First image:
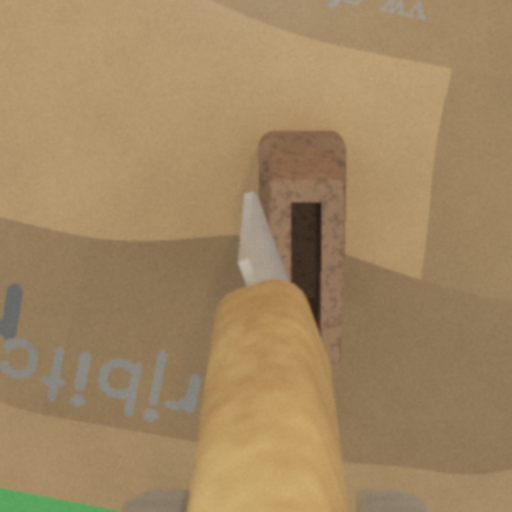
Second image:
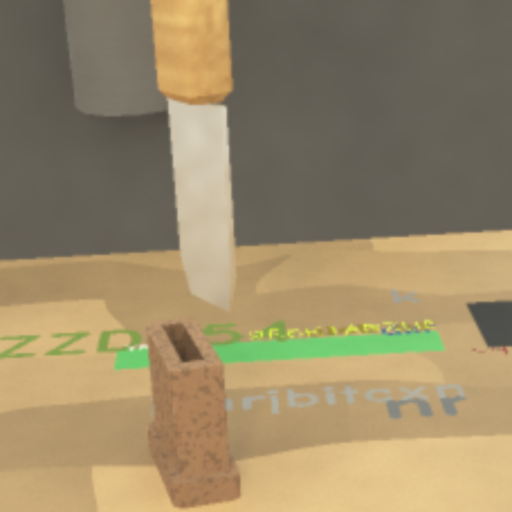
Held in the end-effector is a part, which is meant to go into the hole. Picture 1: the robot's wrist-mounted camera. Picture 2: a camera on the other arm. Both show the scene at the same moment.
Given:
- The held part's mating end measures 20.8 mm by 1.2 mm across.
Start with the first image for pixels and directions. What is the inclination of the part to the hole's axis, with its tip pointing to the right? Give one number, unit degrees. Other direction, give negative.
0

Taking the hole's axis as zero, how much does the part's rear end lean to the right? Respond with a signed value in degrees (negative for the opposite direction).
0

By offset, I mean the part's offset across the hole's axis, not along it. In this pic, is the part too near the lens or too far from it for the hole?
Too near

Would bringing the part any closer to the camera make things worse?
Yes

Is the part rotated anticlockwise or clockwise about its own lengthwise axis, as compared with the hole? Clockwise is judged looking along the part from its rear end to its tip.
Anticlockwise

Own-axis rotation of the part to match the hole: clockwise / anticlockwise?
Clockwise

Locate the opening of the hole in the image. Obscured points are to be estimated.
(306, 275)

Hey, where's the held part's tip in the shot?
(272, 243)

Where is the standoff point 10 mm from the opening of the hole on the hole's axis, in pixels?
(307, 294)

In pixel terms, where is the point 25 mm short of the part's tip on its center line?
(272, 295)

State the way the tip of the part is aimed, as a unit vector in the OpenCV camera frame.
[0.01, -0.33, 0.95]

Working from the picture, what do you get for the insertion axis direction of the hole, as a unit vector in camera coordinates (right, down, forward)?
[0.01, -0.33, 0.94]

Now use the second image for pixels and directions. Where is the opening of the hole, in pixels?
(182, 341)

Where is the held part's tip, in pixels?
(210, 302)

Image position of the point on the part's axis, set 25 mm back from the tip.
(202, 185)

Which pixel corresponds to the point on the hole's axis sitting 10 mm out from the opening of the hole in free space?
(178, 299)

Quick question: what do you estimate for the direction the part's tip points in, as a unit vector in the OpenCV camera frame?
[0.06, 0.86, 0.50]

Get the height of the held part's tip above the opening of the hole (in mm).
11.4 mm

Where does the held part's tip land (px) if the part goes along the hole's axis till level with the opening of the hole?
(214, 351)

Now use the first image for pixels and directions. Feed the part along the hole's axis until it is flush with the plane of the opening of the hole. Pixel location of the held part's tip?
(272, 224)

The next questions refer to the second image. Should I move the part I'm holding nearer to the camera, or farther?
I should move it farther.

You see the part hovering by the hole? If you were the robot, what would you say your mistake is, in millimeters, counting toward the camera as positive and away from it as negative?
+7.5 mm
